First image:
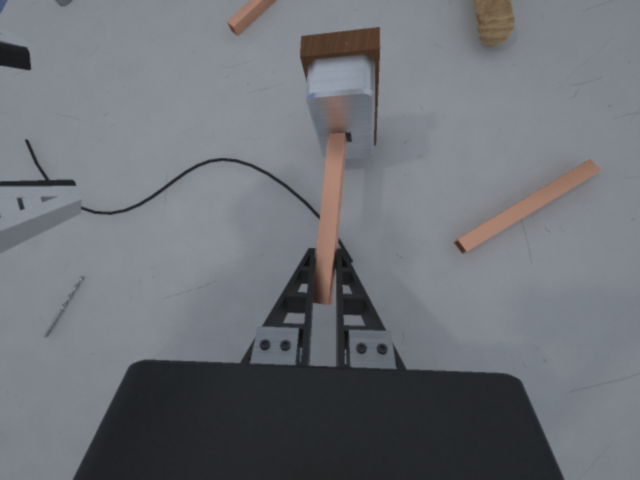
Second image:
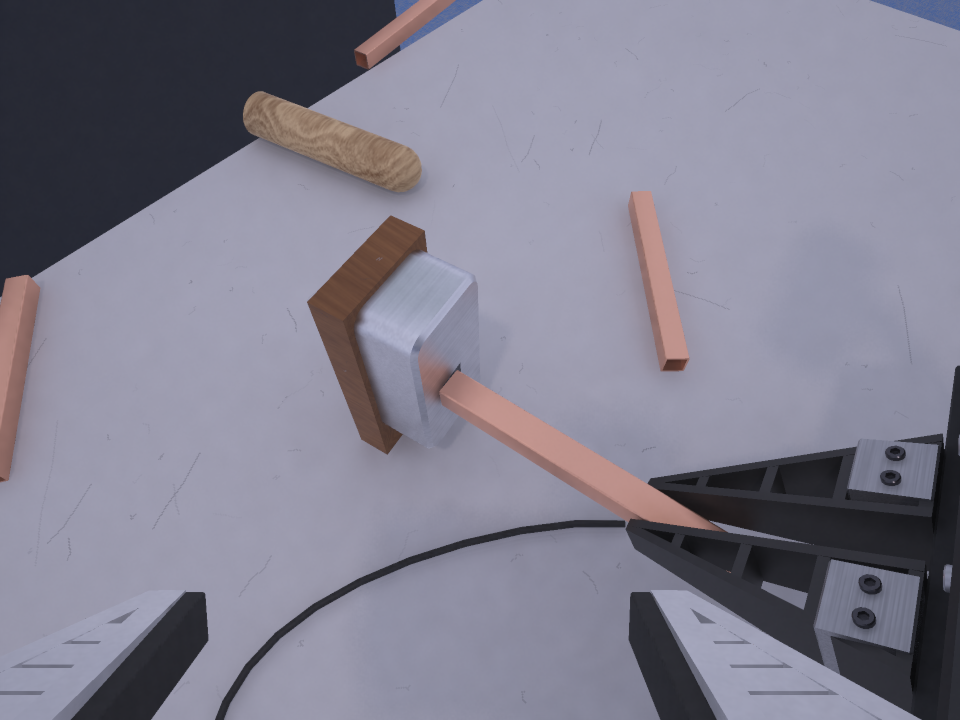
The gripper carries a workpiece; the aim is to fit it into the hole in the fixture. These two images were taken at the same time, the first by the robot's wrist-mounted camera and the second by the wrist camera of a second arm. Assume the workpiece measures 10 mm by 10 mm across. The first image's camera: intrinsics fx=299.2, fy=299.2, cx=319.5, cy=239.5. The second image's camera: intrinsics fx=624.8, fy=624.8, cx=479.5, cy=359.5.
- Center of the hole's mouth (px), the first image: (342, 137)
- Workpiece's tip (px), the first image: (337, 137)
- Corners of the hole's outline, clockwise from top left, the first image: (333, 133), (351, 132), (352, 141), (335, 142)
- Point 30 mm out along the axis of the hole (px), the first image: (342, 183)
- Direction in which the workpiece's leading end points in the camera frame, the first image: [0.10, -0.97, 0.22]
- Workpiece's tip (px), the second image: (449, 387)
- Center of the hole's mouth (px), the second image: (452, 382)
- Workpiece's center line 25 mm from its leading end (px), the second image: (513, 426)
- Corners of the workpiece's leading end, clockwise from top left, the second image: (457, 369), (459, 383), (442, 405), (439, 391)
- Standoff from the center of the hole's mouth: 1 mm
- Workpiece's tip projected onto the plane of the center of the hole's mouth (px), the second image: (447, 386)
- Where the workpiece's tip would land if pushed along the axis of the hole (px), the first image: (337, 136)

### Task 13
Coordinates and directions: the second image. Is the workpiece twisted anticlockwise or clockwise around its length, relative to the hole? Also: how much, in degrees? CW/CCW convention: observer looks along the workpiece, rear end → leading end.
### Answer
3° anticlockwise

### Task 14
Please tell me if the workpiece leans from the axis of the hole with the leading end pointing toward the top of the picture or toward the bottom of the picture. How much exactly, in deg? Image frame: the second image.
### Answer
3° up

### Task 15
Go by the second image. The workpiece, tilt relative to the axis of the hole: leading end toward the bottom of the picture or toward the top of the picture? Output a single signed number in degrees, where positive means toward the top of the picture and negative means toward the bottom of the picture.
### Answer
3

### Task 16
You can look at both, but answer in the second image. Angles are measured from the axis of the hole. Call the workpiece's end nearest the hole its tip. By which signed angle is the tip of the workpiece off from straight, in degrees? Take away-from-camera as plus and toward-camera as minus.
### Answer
+2°

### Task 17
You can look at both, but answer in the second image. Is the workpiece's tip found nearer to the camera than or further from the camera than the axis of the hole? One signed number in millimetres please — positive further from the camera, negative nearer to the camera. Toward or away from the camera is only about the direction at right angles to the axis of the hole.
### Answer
-3

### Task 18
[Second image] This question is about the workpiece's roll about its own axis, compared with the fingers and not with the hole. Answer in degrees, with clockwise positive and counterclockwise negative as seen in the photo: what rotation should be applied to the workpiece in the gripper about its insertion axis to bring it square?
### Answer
+11°
